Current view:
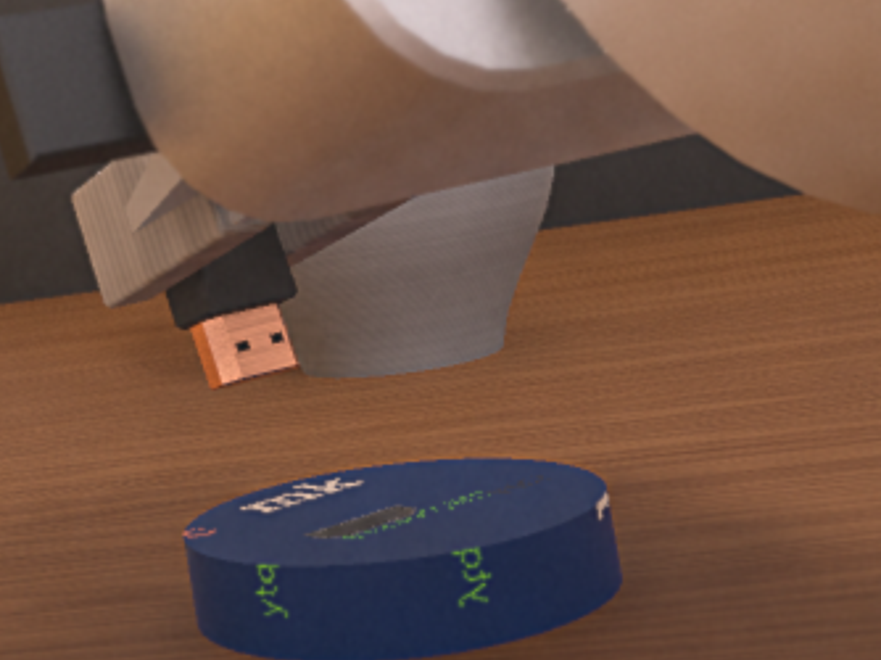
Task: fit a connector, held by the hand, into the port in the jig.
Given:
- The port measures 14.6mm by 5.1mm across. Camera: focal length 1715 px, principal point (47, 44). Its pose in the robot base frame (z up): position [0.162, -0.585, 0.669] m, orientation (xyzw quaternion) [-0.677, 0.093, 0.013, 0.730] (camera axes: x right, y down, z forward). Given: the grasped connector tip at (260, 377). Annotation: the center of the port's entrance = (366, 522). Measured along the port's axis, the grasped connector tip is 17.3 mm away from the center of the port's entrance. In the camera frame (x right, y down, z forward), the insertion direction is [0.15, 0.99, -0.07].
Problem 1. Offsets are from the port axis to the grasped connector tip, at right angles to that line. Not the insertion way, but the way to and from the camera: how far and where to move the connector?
15.4 mm closer to the camera
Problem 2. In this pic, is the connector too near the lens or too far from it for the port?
Too far
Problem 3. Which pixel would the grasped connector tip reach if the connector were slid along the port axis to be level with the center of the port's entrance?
(281, 506)
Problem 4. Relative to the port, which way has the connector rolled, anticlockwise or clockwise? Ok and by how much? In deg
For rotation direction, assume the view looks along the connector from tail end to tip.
Anticlockwise, 4.0°
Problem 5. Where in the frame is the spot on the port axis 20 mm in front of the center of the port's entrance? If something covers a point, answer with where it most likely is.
(339, 362)
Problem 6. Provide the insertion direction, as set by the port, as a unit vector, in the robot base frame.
[0.00, 0.00, -1.00]
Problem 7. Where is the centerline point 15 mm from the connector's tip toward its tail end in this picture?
(224, 271)
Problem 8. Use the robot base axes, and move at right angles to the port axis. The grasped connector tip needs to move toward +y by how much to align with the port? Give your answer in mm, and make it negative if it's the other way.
-17.4
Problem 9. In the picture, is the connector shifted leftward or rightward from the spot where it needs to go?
It's shifted leftward.
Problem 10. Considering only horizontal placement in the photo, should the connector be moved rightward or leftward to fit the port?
It should be moved rightward.
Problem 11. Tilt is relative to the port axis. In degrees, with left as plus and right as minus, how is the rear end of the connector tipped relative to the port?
+9.9°
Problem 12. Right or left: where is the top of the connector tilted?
left
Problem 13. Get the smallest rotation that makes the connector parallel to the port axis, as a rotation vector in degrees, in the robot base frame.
[14, 7, 0]
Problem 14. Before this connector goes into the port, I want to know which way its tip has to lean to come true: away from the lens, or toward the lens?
Away from the lens
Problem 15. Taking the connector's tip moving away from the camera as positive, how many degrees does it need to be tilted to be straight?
12.2°
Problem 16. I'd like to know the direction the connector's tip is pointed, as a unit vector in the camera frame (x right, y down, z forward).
[0.29, 0.91, -0.29]
